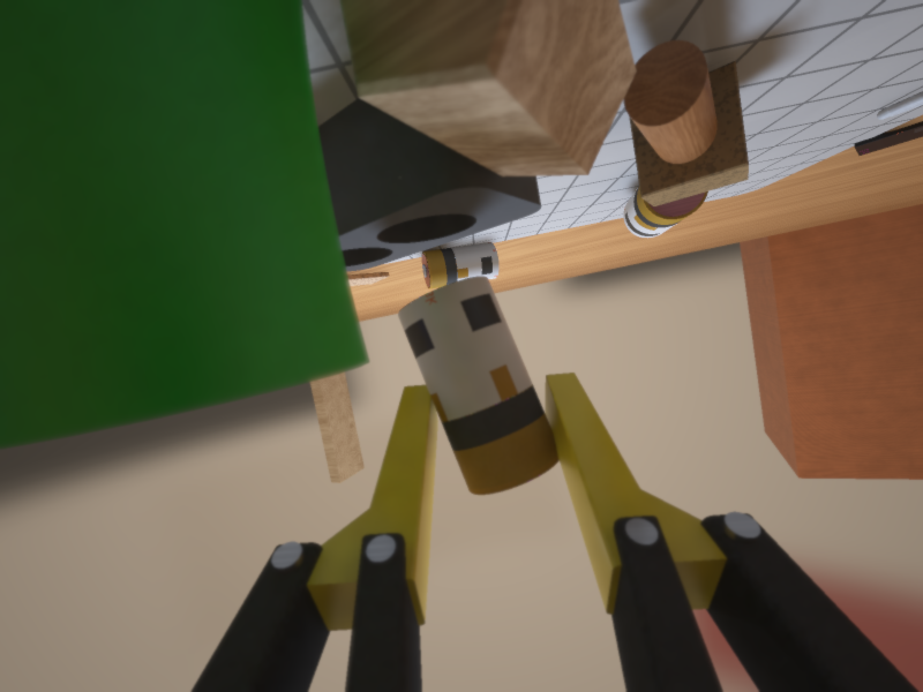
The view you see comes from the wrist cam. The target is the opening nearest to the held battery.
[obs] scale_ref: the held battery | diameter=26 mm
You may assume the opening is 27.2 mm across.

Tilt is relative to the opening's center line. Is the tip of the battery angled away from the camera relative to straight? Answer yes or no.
yes

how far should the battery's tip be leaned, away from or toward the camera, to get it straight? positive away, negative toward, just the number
-7°

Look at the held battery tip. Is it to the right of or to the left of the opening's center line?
Right

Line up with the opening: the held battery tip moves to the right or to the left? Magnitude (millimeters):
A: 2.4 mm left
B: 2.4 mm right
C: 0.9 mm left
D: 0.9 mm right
C

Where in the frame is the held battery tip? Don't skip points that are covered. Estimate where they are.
(442, 296)

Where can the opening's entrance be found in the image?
(427, 230)

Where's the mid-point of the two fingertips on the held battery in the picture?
(490, 399)

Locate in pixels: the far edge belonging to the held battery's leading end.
(445, 304)

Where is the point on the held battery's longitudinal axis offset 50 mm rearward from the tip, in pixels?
(515, 471)

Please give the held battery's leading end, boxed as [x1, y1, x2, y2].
[397, 274, 487, 316]

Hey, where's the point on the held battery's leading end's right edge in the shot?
(487, 278)

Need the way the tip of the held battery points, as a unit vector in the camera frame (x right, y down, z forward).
[-0.38, -0.92, 0.05]

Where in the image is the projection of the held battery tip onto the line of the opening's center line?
(439, 297)

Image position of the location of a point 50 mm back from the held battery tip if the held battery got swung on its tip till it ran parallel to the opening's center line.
(475, 475)

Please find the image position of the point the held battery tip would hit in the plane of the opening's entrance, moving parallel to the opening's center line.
(430, 228)
